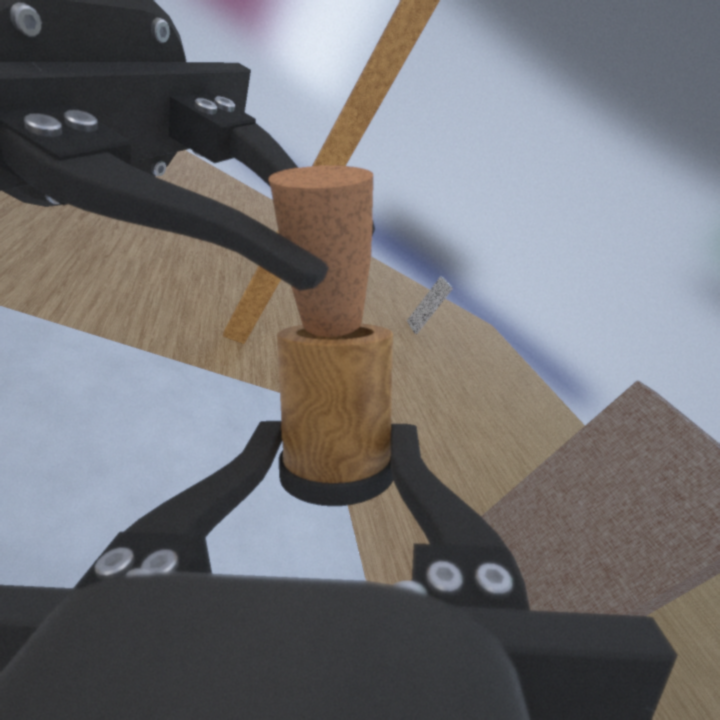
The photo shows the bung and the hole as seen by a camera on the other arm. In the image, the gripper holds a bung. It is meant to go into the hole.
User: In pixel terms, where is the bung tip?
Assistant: x=332, y=320
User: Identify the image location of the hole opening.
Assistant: x=335, y=331
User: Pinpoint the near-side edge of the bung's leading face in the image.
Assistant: x=333, y=336
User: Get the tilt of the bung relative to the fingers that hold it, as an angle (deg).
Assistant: 66
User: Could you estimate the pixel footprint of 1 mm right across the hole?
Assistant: 3.5
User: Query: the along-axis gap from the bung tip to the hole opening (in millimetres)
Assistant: 3.5
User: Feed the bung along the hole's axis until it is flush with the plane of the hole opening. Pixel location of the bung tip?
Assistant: x=332, y=333
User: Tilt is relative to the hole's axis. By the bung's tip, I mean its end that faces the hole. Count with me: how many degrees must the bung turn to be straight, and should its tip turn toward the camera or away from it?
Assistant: 21 degrees, toward the camera.
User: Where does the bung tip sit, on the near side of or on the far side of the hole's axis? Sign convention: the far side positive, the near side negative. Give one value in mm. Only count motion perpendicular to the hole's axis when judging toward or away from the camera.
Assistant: -2.1
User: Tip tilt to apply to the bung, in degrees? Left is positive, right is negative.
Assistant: +3°
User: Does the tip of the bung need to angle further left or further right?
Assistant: Further left
